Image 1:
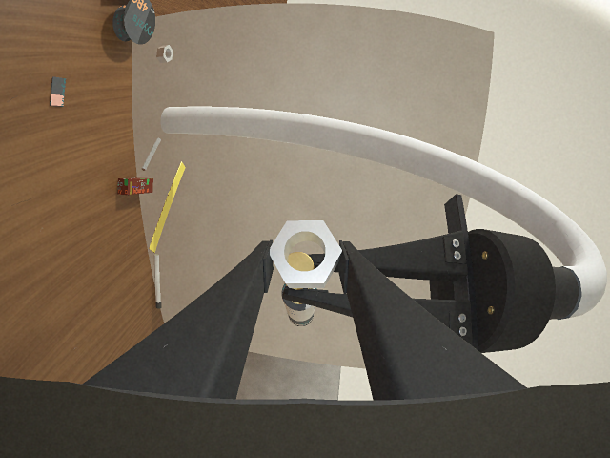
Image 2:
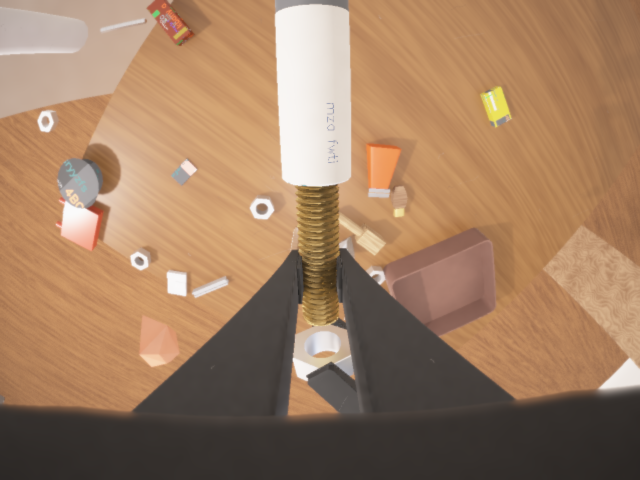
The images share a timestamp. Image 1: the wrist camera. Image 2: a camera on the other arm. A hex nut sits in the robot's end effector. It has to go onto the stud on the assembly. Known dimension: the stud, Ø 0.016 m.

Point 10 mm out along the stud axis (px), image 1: (297, 260)
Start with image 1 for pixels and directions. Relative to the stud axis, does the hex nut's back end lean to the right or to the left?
Left
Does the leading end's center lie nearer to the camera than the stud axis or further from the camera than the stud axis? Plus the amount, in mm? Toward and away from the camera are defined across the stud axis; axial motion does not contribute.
0.7 mm nearer
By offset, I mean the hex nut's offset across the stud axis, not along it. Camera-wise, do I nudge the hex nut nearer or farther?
farther
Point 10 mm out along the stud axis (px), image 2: (321, 332)
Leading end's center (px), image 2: (322, 344)
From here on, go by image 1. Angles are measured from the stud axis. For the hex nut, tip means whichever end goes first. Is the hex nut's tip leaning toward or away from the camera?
It's leaning away from the camera.
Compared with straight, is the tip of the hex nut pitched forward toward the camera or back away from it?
The tip is pitched back away from the camera.
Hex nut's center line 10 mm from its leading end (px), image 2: (325, 358)
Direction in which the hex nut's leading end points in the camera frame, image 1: [0.06, 0.32, 0.94]
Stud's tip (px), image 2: (321, 315)
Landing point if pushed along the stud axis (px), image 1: (306, 267)
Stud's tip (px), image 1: (297, 266)
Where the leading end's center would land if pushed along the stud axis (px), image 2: (321, 321)
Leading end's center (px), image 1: (306, 259)
